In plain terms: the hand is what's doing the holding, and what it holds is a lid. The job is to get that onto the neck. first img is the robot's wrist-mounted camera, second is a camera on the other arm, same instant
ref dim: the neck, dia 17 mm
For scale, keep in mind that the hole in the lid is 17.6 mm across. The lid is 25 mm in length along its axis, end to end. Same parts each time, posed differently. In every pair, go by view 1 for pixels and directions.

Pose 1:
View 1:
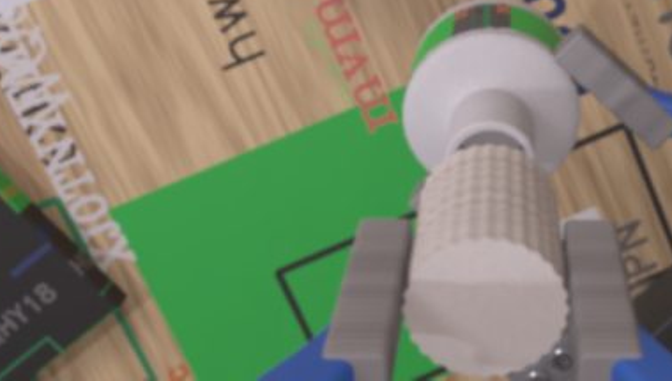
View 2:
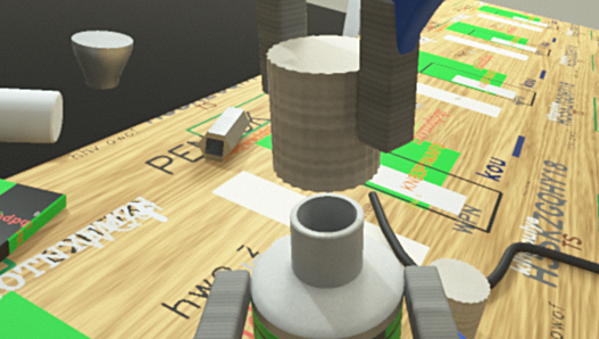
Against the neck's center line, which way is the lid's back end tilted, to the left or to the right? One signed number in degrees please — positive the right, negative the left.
0
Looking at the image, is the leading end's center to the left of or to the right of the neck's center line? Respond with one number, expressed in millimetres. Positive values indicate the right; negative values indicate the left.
0.0
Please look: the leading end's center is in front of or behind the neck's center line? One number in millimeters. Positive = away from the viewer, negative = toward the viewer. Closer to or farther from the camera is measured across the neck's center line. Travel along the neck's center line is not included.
0.0
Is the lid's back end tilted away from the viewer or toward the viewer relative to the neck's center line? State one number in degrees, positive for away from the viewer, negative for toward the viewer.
0

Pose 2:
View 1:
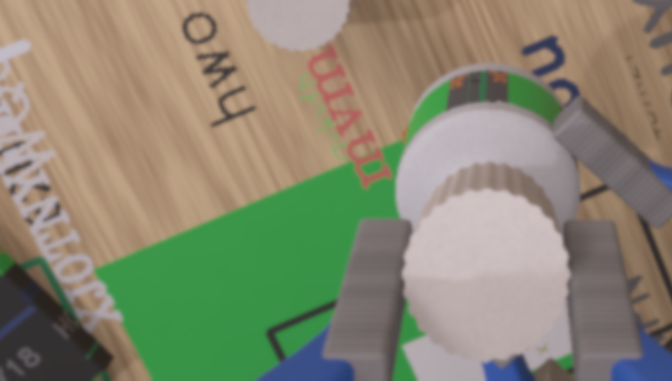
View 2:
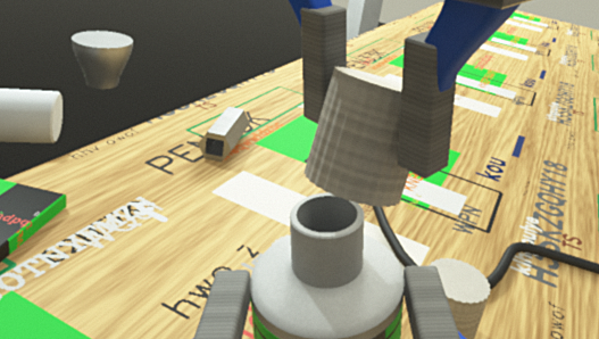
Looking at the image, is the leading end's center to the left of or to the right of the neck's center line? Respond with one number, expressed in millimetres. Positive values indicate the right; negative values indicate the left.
0.3
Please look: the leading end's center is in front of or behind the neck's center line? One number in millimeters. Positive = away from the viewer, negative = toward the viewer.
-7.4
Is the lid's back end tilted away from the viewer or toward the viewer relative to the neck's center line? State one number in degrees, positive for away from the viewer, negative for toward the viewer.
-22

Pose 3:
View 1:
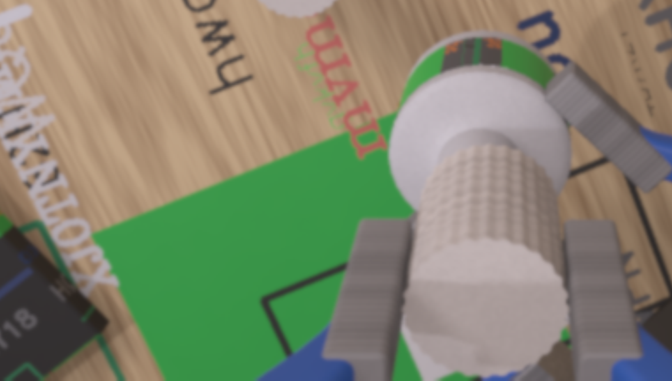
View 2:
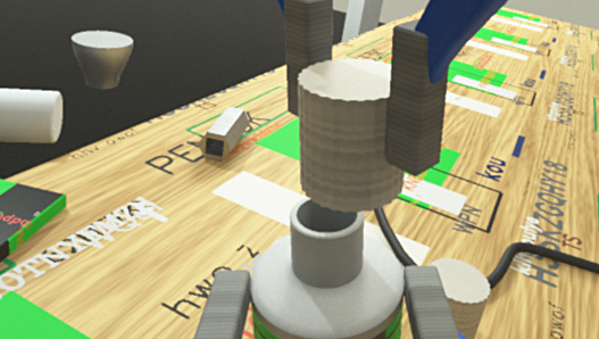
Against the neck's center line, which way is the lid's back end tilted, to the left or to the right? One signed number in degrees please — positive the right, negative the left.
0
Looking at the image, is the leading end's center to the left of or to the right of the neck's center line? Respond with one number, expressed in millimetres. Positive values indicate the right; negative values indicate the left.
2.1
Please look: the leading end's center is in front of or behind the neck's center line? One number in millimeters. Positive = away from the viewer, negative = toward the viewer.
-5.6
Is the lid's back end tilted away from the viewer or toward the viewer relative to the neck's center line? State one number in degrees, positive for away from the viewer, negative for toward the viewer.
0

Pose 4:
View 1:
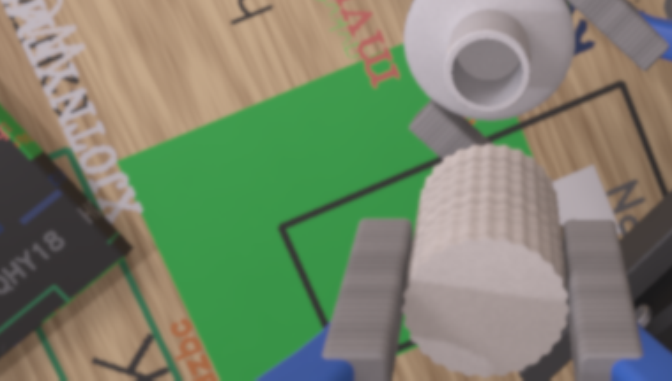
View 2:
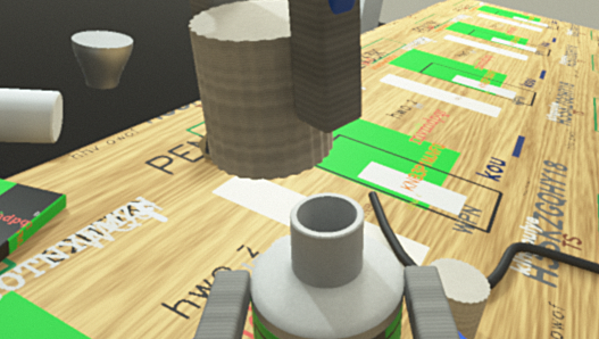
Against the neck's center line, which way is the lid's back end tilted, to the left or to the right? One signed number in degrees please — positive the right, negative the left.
1
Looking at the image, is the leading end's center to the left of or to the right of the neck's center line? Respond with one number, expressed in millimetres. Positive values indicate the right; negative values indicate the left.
1.9
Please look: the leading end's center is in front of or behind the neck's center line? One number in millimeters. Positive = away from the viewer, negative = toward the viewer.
14.6
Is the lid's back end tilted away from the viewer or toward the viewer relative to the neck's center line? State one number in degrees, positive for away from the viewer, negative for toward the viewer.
3

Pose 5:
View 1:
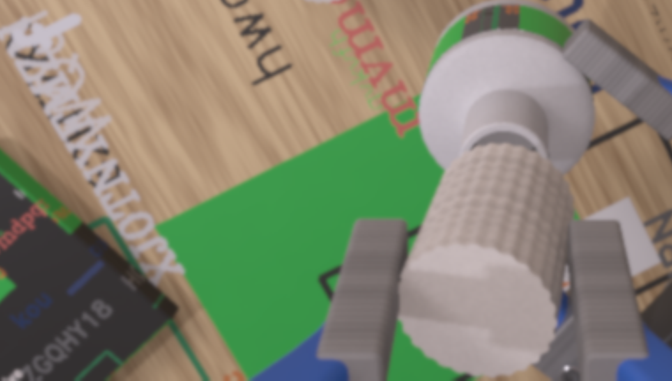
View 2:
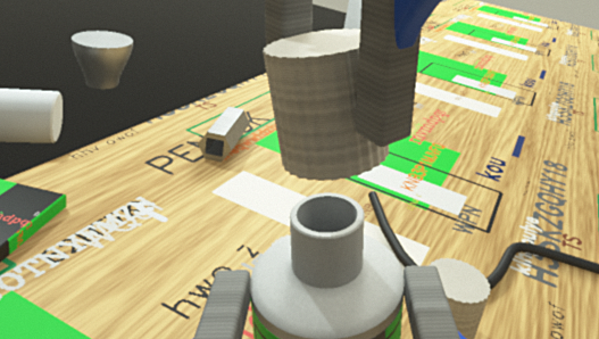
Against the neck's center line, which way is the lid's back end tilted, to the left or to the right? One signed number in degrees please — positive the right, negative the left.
-8
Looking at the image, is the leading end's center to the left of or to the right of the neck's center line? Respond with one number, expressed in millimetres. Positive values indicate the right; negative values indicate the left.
0.9
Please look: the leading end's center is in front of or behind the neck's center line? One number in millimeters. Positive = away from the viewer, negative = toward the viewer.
-1.8
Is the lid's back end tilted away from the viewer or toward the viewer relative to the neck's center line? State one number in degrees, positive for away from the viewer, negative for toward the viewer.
3
